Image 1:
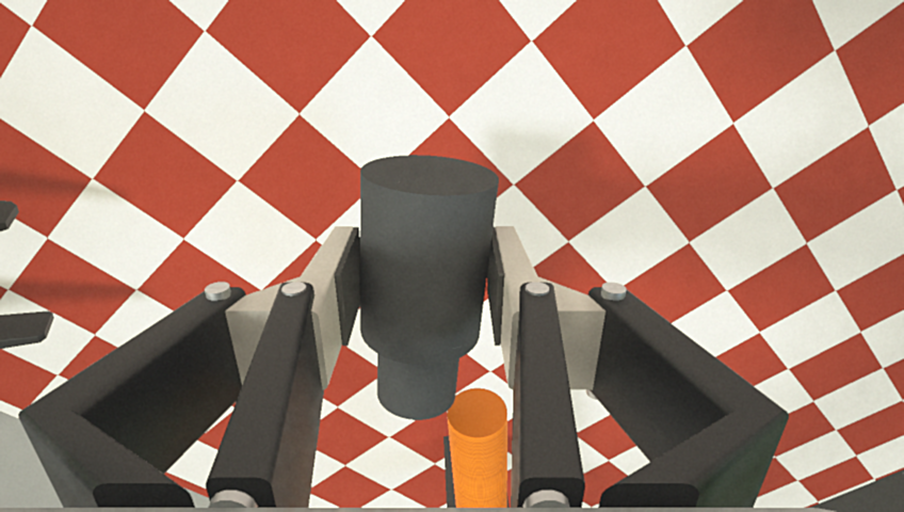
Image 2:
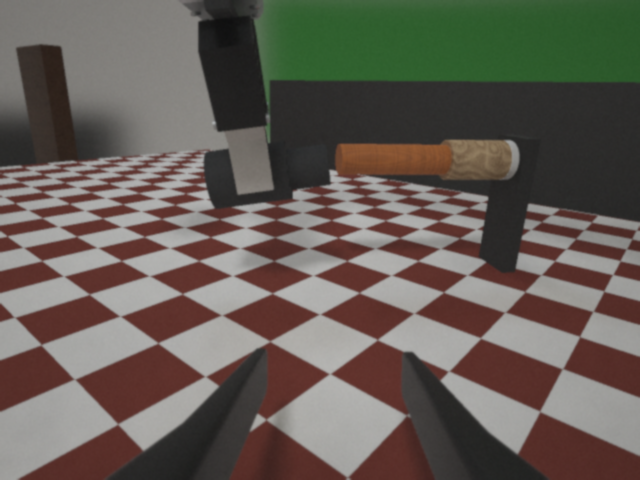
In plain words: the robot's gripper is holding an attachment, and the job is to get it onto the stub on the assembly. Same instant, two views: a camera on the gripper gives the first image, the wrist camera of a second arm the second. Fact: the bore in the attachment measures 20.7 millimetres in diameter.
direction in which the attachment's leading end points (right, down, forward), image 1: [-0.08, 0.90, 0.43]
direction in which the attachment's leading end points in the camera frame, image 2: [0.99, -0.13, -0.01]
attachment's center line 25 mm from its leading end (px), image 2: (286, 170)
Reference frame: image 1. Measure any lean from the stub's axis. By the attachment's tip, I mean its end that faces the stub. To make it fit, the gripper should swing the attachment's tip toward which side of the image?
Right
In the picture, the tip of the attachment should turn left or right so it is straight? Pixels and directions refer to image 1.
right
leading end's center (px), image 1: (416, 392)
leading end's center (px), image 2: (328, 164)
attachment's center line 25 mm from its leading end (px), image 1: (420, 323)
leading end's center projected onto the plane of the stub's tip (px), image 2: (345, 164)
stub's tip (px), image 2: (338, 159)
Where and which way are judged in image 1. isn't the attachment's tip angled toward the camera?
yes
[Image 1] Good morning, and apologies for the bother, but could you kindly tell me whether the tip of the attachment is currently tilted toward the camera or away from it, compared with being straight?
Toward
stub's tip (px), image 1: (477, 411)
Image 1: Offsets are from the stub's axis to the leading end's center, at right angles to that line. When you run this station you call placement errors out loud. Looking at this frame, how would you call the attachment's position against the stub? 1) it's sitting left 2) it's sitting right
1
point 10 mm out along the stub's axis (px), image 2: (323, 159)
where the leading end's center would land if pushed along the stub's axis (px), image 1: (419, 414)
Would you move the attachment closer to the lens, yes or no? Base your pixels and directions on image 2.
No
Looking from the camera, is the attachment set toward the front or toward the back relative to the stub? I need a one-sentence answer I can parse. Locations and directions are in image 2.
It is set toward the front.
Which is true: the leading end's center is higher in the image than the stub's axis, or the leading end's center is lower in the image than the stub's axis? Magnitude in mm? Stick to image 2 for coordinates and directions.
3 mm lower
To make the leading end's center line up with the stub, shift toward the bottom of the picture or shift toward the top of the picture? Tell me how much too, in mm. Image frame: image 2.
3 mm up
